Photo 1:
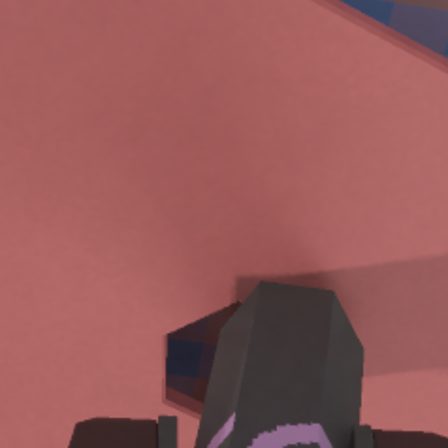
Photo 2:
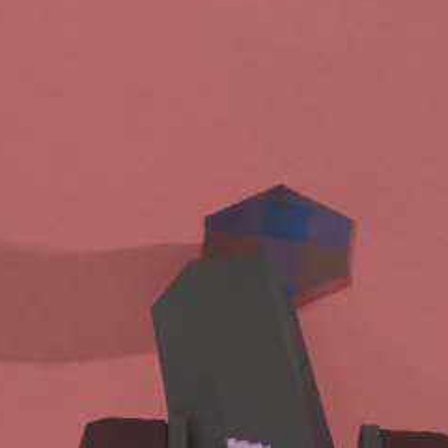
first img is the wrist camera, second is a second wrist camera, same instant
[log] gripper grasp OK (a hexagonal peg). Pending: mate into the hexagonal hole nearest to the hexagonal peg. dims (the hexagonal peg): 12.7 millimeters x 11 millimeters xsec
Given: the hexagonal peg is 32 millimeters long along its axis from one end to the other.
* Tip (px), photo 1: [292, 339]
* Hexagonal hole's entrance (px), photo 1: [236, 369]
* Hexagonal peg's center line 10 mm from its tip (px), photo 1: [282, 408]
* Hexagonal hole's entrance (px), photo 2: [277, 255]
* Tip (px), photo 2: [222, 303]
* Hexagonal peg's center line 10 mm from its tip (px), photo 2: [242, 393]
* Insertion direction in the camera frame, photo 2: [0.03, -0.46, 0.89]
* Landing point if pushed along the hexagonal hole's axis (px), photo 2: [221, 294]
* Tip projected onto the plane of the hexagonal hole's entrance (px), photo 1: [291, 330]
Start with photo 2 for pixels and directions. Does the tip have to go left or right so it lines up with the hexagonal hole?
Right
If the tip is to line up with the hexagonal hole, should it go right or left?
Right
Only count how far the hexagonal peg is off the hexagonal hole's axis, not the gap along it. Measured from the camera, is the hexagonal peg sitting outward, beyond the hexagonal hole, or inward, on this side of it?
Outward
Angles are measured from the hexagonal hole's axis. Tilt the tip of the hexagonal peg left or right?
Right
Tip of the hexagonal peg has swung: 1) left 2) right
1
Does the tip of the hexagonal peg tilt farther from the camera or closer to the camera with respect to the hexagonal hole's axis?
Closer
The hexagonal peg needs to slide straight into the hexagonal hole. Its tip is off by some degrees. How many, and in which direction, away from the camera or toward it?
6.2 degrees, toward the camera.
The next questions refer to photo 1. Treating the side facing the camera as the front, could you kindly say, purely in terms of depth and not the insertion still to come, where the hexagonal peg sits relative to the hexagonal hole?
In front of it
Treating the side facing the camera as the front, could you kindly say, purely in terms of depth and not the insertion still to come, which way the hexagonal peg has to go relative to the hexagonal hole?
Toward the back
